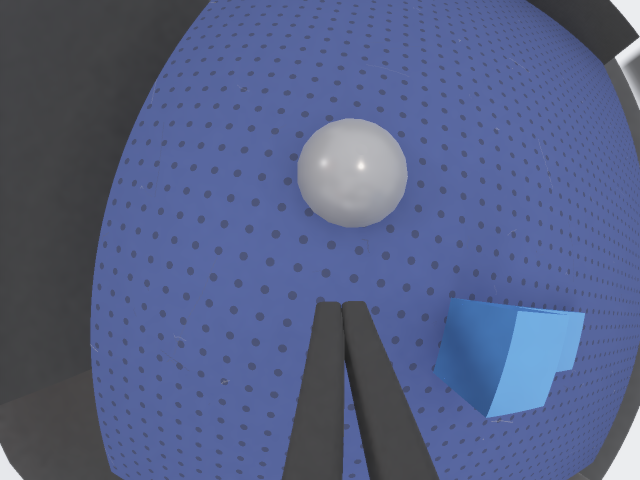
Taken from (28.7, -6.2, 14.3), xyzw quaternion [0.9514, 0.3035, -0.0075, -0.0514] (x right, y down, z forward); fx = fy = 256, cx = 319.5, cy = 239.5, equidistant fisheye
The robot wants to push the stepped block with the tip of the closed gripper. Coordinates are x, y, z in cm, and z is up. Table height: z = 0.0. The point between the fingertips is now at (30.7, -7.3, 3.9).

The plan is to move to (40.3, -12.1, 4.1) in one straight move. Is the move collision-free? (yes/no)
yes

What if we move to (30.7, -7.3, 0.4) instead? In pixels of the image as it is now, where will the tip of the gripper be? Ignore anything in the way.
(334, 303)

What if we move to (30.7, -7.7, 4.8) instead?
(336, 329)

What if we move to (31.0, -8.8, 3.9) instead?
(324, 347)

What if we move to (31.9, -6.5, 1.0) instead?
(361, 305)
